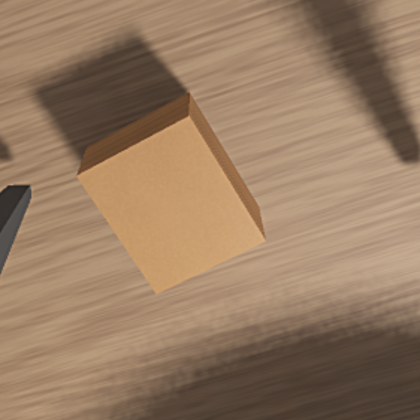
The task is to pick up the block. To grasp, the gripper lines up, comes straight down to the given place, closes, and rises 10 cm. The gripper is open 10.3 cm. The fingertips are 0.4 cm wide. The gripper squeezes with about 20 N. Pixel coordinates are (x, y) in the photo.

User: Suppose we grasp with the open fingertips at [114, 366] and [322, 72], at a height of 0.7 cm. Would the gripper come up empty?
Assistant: Yes.
